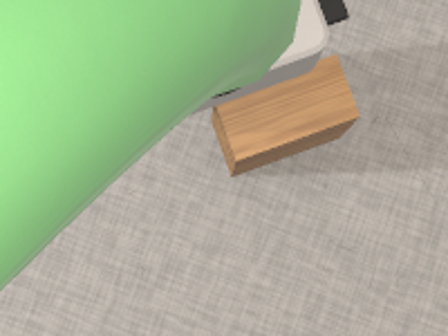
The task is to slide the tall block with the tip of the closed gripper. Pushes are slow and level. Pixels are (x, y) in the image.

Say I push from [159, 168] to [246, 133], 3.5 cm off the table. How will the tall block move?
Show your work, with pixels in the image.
In the image, it goes mostly right.
The center of mass is at [280, 119].
The push's line passes through the center of mass.
Pushing right, through the center of mass, slides it with almost no turn.
Answer: It slides along with almost no turn.
